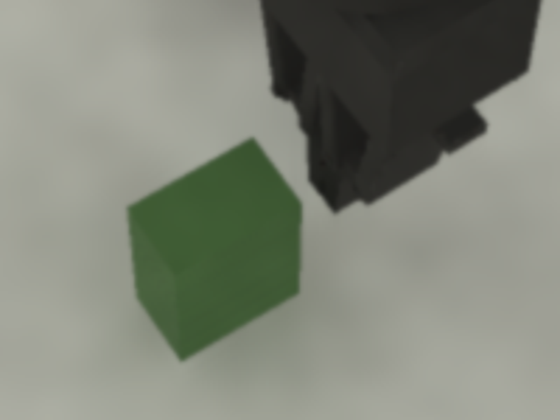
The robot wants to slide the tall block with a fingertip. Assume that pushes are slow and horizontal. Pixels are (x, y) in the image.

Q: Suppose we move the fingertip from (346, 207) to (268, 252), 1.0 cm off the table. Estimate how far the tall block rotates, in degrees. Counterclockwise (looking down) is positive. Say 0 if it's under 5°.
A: 0
